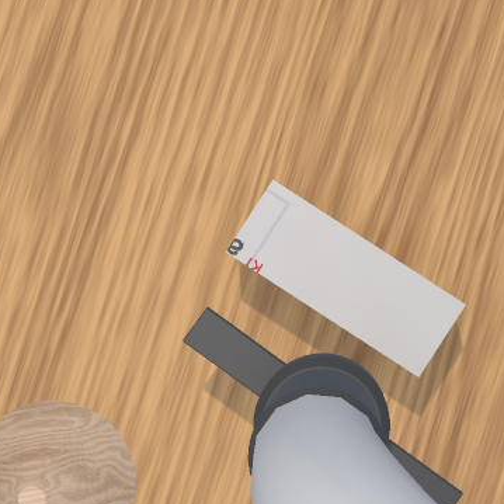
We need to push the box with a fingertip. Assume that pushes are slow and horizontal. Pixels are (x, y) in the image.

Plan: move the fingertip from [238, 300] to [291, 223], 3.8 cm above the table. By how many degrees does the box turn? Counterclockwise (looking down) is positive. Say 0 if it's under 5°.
-27
